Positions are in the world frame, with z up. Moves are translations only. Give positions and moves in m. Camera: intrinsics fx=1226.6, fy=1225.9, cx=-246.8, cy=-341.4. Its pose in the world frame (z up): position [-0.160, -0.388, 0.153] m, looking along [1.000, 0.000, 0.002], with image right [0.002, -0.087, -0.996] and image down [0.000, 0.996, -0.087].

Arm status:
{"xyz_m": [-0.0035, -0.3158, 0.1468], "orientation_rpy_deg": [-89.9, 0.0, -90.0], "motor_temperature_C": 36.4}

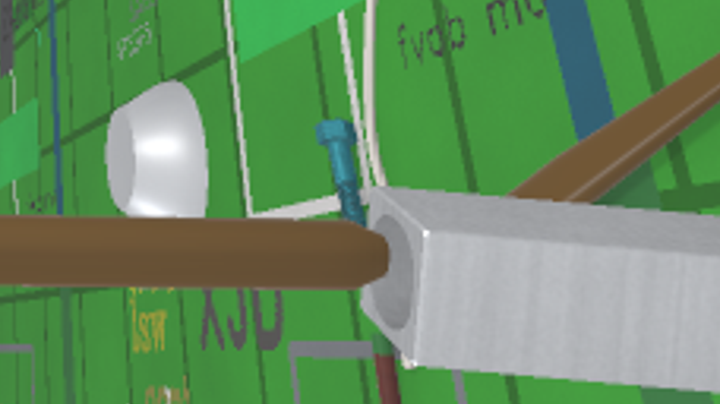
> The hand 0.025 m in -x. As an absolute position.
[-0.0285, -0.3158, 0.1468]
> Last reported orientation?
[-89.9, 0.0, -90.0]
